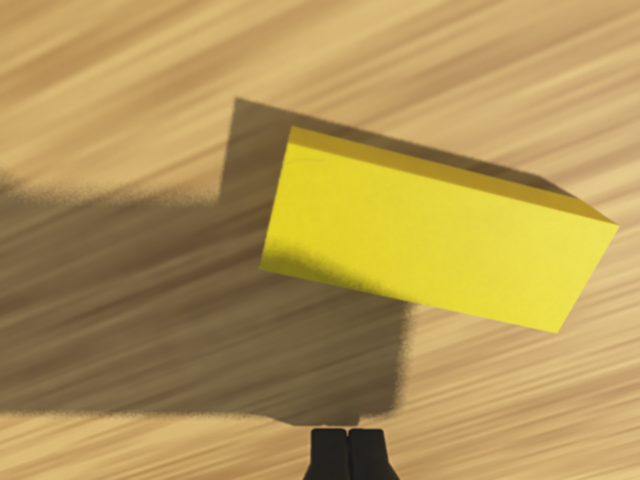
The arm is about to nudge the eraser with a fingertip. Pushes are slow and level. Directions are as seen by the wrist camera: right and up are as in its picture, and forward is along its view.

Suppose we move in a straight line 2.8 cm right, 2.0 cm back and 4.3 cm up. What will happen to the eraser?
It slides, and turns counterclockwise by about 25° (seen from above).

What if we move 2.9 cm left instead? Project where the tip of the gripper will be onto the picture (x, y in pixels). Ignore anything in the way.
[225, 440]
